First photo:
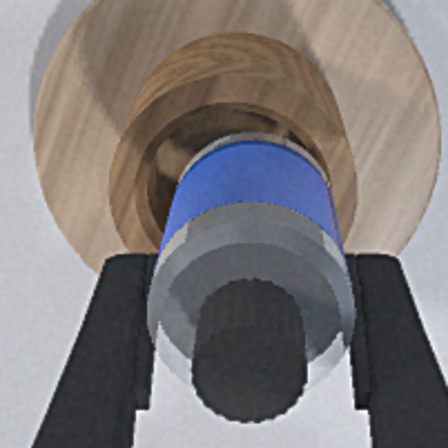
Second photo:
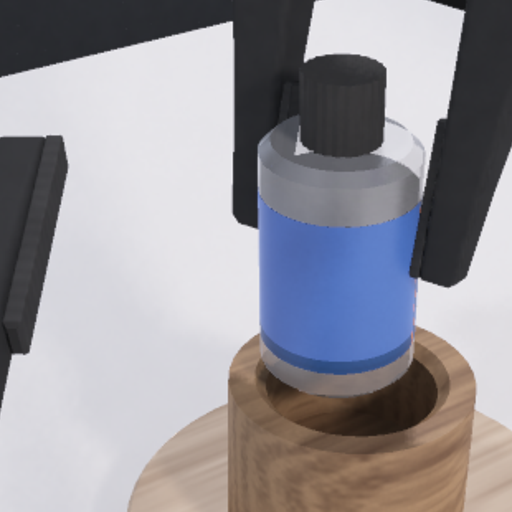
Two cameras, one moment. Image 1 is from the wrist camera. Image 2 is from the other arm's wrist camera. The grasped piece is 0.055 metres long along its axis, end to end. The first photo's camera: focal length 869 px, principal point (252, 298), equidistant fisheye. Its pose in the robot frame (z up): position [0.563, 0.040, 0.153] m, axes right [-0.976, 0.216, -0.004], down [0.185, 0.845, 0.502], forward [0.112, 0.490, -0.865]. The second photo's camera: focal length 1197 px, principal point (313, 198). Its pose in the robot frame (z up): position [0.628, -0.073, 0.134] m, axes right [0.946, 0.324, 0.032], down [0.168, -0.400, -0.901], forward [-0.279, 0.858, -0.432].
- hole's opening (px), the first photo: (232, 196)
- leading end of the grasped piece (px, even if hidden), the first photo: (253, 204)
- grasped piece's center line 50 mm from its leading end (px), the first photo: (249, 353)
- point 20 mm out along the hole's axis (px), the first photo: (229, 248)
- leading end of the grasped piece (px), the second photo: (336, 357)
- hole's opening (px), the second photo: (352, 376)
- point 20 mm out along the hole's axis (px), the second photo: (357, 278)
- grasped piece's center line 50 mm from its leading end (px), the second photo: (342, 98)
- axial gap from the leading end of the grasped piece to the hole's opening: 2.4 mm
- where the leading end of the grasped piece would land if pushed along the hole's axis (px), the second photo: (336, 369)
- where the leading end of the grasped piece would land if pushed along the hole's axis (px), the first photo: (253, 199)
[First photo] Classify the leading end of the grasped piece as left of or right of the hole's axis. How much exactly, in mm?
right, 3.6 mm
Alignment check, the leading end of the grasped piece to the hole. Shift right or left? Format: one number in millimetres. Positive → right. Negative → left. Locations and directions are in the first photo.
-3.6
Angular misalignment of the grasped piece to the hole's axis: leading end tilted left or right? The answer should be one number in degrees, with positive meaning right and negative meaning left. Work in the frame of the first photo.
0
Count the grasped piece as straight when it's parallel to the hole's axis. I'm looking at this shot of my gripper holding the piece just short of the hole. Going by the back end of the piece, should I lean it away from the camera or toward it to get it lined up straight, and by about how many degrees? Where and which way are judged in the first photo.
Away from the camera, 3°
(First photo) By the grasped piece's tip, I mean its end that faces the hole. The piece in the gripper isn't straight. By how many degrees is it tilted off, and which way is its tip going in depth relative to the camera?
3°, tip away from the camera
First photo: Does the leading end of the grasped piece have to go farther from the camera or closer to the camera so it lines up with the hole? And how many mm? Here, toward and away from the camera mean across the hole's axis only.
closer, 0.4 mm
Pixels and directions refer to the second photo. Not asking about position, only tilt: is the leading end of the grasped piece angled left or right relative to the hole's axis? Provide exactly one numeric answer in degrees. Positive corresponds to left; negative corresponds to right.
-1
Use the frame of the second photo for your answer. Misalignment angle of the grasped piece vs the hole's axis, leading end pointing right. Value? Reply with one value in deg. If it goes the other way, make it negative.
1
